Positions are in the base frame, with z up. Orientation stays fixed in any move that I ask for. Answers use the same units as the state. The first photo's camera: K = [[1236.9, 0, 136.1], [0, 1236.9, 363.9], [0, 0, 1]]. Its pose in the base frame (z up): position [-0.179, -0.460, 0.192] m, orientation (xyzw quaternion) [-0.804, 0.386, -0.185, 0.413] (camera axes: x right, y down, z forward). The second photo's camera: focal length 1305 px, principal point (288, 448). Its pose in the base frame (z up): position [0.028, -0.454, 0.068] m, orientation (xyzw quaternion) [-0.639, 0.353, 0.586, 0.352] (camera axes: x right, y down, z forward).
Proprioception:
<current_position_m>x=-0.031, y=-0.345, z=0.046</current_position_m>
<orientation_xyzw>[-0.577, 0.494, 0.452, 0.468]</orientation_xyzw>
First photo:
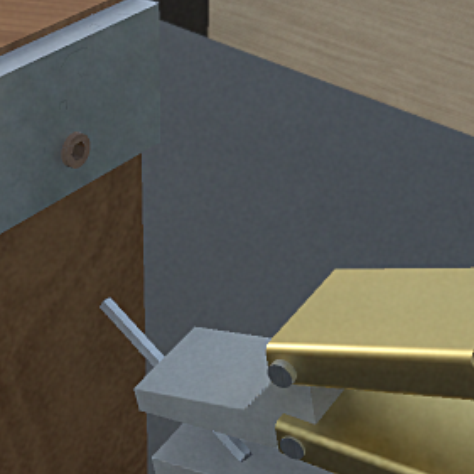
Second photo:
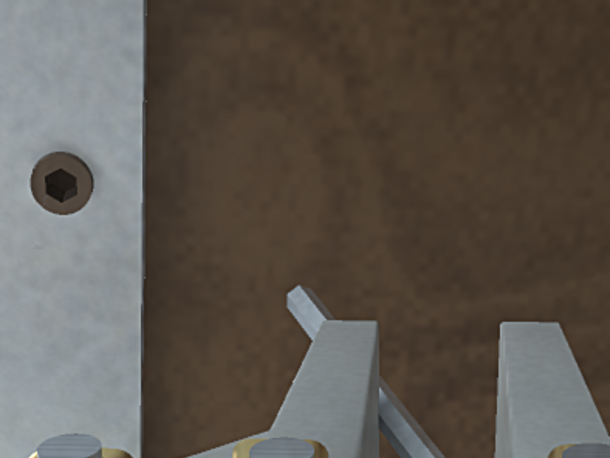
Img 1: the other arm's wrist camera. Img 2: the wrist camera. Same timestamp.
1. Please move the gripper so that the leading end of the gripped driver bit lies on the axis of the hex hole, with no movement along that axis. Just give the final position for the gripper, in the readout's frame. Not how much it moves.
x=-0.024, y=-0.345, z=0.072
